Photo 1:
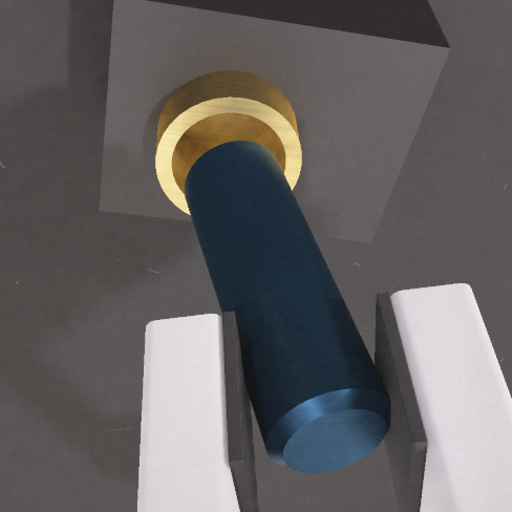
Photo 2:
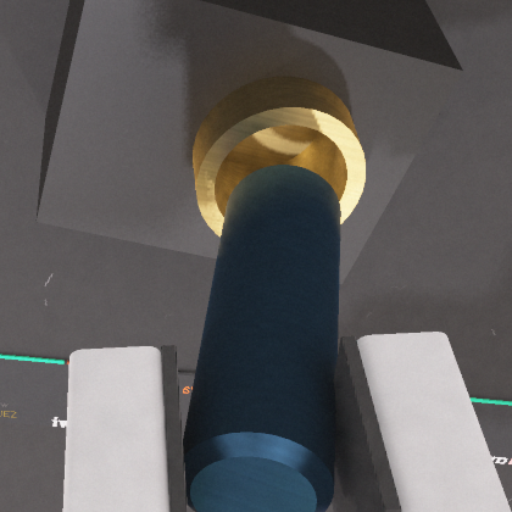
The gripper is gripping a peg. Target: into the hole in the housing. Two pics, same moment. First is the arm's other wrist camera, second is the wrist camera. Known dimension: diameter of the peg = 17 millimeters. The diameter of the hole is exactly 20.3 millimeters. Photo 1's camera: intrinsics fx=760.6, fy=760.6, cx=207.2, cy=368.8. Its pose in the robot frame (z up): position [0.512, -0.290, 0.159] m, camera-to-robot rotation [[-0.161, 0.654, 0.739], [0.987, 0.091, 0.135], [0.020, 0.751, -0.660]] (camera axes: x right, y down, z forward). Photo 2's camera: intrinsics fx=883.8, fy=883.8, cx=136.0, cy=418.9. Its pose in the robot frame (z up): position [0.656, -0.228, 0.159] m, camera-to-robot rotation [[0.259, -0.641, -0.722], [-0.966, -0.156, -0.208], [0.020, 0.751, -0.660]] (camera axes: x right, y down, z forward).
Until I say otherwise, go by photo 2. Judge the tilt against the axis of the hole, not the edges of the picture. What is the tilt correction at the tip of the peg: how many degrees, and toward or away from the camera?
6° toward the camera
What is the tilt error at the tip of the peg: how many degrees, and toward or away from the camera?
6° away from the camera
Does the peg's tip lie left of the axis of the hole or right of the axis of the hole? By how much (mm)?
Left, 0.4 mm
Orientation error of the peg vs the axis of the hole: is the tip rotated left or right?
Right
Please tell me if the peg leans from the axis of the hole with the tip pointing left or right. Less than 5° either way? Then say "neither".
Right
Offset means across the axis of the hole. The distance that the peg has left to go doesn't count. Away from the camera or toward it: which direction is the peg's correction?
Toward the camera.
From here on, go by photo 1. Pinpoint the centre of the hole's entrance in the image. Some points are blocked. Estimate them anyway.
(228, 164)
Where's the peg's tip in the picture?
(230, 178)
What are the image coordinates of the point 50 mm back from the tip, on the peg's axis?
(319, 404)
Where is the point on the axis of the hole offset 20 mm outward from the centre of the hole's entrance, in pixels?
(233, 236)
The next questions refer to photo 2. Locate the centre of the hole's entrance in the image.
(280, 185)
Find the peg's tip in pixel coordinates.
(283, 209)
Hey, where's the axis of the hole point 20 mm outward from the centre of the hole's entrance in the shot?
(299, 268)
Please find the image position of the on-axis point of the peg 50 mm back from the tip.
(257, 456)
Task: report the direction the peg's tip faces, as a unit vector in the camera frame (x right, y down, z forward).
[0.17, -0.71, 0.68]
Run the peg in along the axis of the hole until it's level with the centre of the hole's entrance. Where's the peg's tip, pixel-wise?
(278, 189)
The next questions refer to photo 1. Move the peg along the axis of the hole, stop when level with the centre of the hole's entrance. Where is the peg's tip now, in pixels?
(229, 161)
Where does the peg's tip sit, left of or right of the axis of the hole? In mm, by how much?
Right, 0.1 mm
